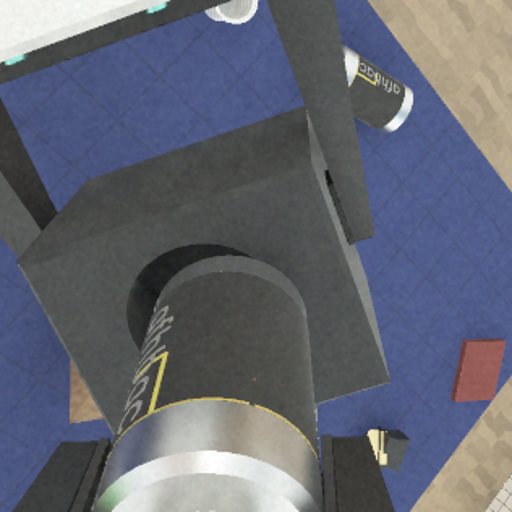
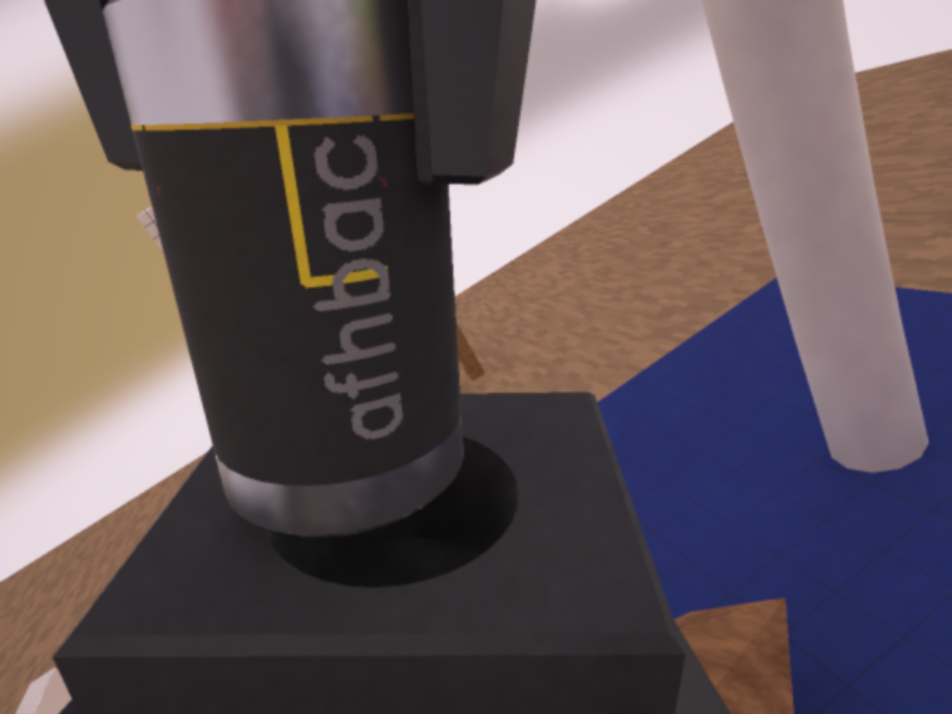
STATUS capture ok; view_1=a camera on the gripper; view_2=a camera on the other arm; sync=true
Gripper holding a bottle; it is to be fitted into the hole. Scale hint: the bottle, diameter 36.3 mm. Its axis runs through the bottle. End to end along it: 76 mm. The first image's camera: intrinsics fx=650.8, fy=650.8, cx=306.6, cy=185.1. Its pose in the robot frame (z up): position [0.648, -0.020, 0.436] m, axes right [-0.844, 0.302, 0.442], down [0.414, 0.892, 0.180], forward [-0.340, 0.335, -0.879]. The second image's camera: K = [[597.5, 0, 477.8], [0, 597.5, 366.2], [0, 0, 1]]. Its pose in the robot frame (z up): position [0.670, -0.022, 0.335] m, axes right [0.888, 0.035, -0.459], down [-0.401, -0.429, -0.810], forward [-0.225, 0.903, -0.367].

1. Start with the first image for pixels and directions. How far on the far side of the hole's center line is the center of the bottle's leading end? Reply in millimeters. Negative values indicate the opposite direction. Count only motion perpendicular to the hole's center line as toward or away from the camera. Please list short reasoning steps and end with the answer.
The first image: leading end at [231, 319], hole at [207, 316]
The second image: leading end at [349, 468], hole at [394, 493]
Let g be the gap along the axis, d the offset away from the first image's camera, and s the offset to the right in the first image
s ≈ 5.8 mm
In the first image it looks -0.6 mm out along the axis: 0.53 g + 0.85 d - 0.03 s = -0.6
In the second image it looks 4.6 mm out along the axis: 0.8 g + 0.44 d + 0.4 s = 4.6
Solving: g = 4.8 mm, d = -3.5 mm
=> -3.5
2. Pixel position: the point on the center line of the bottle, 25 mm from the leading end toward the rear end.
[224, 386]
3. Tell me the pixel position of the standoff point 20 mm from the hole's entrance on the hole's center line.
[196, 365]
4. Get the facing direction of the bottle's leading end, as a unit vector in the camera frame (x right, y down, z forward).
[-0.05, -0.36, 0.93]
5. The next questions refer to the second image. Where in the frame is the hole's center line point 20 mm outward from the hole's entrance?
[383, 382]
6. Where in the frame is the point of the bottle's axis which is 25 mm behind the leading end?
[327, 319]
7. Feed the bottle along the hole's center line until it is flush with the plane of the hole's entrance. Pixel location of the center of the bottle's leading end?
[352, 493]
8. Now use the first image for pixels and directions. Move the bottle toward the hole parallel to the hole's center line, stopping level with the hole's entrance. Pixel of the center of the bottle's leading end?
[233, 308]
